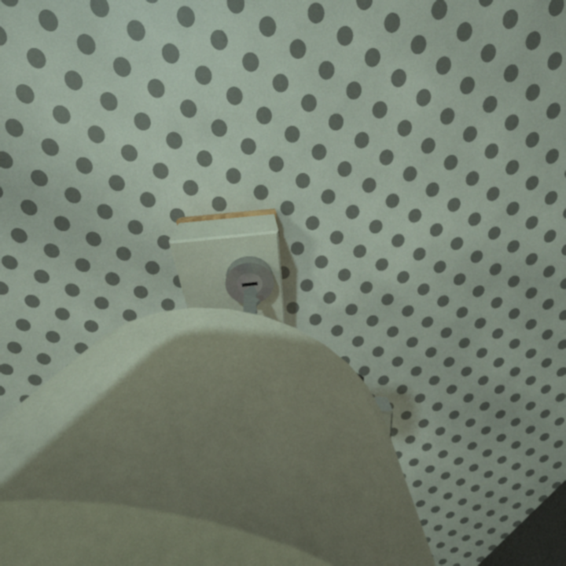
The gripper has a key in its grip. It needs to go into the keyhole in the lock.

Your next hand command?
Shift the key 1.2 mm to the left and 2.7 mm away from the viewer. Then guide it straight in.
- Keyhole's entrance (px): [249, 284]
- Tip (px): [252, 288]
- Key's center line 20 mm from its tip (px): [252, 309]
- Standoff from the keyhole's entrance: 8.9 mm
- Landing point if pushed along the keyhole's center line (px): [251, 280]
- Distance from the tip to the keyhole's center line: 3.0 mm
